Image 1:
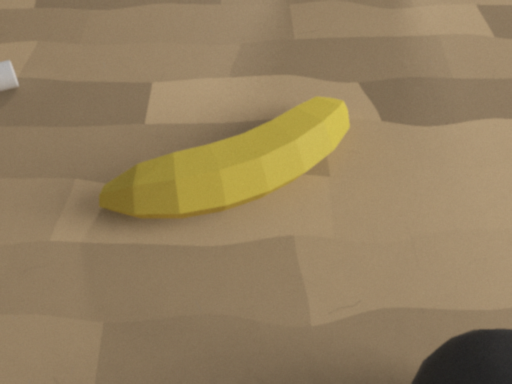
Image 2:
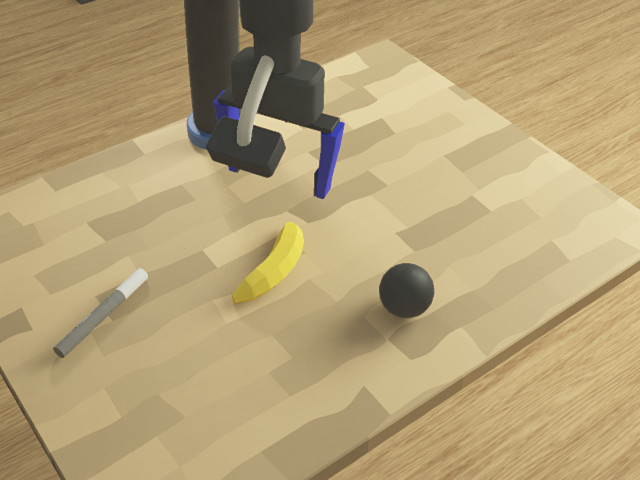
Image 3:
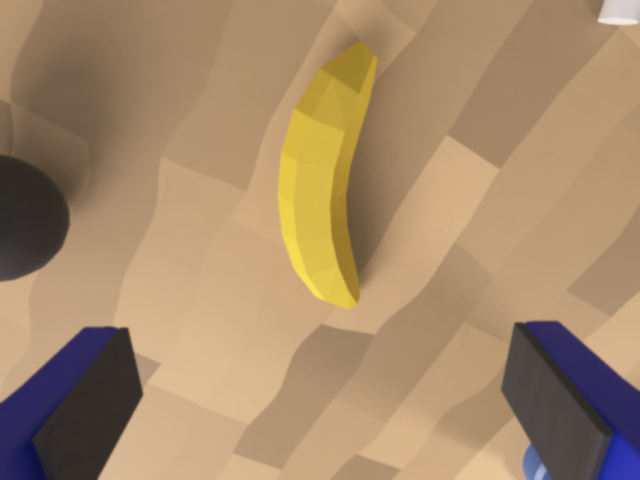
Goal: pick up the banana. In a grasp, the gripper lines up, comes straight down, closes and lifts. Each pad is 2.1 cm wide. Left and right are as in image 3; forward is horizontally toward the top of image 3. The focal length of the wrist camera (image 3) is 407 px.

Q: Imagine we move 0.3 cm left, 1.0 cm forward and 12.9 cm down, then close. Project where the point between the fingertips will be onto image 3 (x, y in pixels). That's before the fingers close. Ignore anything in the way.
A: (314, 186)

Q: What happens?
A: It's held firmly, and lifts cleanly.
